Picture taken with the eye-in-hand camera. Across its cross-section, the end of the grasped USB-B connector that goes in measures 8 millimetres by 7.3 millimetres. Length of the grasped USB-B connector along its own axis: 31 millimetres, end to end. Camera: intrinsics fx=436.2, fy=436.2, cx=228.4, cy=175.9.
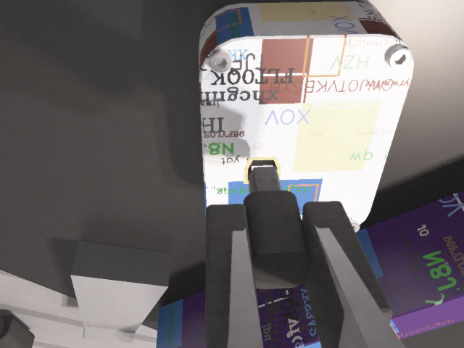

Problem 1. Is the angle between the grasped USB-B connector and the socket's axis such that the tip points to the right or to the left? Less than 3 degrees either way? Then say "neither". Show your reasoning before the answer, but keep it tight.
Tip at (263, 176)
30 mm back along its center line: (278, 266)
If it were straight, that would be at (278, 266)
The difference has a component of 0.2 px to the right
At about 4.54 px/mm, that's 0.2 / 4.54 = 0.0 mm
Its tail end leans asin(0.0 / 30) = 0° that way
So: neither

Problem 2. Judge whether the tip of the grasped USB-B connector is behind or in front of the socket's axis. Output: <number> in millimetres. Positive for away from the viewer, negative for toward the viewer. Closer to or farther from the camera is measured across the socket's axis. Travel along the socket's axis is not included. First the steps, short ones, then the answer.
Tip at (263, 176), socket at (262, 170)
Gap along the axis ≈ 9.1 mm
Pushed straight in, it lands at (260, 155)
Its miss has a component of 15.4 px toward the viewer
Scale that way ≈ 2.6 px/mm
Offset = 15.4 / 2.6 = 5.9 mm
So: -5.9

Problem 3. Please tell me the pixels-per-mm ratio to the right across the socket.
3.4

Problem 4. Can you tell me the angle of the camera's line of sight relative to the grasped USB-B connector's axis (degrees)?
42 degrees
